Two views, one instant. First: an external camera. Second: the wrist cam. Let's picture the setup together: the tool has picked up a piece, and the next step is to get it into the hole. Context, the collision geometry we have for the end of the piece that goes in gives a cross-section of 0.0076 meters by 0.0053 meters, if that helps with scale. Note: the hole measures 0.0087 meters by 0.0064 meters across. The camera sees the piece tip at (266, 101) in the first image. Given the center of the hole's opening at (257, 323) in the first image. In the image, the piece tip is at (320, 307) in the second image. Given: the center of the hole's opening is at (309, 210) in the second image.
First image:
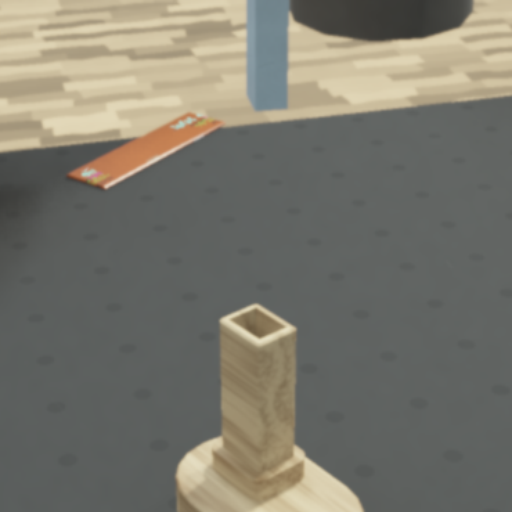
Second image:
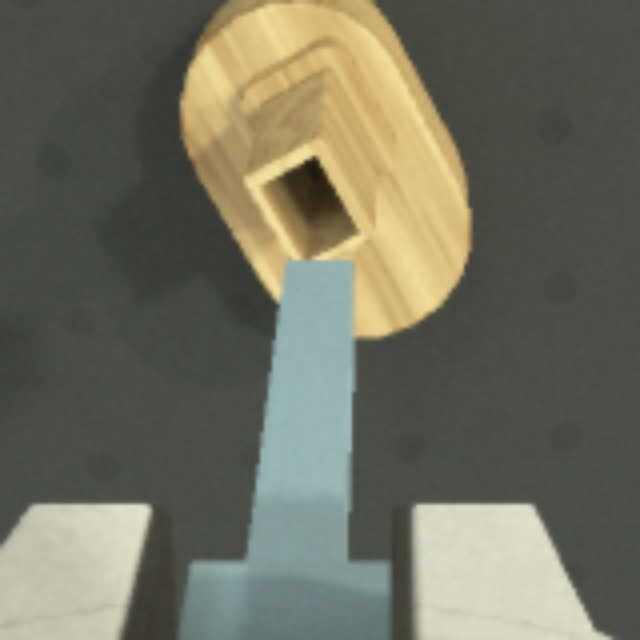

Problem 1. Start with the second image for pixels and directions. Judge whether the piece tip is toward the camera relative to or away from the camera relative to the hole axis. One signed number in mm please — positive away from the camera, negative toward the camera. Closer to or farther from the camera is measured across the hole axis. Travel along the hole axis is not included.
-4.7
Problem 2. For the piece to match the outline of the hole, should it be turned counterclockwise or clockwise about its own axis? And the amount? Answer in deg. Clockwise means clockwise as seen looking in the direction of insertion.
29 degrees counterclockwise
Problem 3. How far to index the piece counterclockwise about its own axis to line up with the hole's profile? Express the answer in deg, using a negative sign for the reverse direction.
29
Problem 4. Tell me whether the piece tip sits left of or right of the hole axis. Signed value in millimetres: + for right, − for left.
1.8
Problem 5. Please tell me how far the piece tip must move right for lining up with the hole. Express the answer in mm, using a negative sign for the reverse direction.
-1.8
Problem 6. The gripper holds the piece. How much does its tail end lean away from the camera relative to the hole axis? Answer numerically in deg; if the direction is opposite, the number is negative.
-1
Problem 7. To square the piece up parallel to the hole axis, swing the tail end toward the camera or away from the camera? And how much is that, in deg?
1 degree away
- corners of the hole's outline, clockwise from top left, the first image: (228, 319), (255, 307), (287, 327), (259, 339)
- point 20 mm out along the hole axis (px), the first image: (257, 221)
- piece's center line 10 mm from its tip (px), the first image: (267, 41)
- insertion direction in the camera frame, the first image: [0.01, 0.85, 0.53]
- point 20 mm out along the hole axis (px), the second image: (301, 279)
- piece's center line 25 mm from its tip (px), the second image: (310, 426)
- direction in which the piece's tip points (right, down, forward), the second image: [-0.01, -0.50, 0.87]
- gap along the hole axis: 39.1 mm
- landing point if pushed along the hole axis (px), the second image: (334, 164)
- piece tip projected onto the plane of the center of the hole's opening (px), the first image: (266, 309)
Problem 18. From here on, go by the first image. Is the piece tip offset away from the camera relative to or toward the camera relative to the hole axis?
away
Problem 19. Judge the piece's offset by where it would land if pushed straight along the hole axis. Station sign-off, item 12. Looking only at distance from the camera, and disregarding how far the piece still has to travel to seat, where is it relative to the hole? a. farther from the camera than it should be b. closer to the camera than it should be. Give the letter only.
a
